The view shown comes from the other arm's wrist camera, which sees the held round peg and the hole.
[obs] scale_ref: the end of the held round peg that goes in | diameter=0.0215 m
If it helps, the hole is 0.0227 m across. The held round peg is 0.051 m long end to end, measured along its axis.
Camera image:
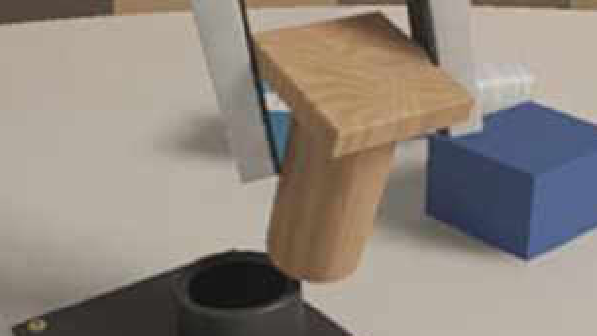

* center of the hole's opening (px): [236, 280]
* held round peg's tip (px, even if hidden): [312, 253]
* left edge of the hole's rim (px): [186, 283]
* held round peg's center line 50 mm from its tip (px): [359, 70]
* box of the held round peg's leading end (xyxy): [273, 225, 350, 282]
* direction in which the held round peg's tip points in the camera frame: [-0.24, 0.62, 0.74]
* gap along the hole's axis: 4.7 mm
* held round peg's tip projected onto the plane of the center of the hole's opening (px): [312, 271]
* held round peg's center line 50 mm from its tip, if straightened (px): [307, 33]

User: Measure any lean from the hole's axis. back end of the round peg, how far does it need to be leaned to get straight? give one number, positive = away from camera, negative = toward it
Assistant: +18°

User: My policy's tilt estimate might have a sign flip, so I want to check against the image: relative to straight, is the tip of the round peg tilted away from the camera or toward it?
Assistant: The tip is tilted away from the camera.

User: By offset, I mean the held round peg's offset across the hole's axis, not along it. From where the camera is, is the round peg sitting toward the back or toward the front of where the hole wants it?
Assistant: back

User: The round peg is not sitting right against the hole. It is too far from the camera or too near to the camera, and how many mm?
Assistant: Too far from the camera, by 1.7 mm.

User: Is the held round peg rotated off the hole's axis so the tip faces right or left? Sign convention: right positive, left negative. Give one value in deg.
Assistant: -10

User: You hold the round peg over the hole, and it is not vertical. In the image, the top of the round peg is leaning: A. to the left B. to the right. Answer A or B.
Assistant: B
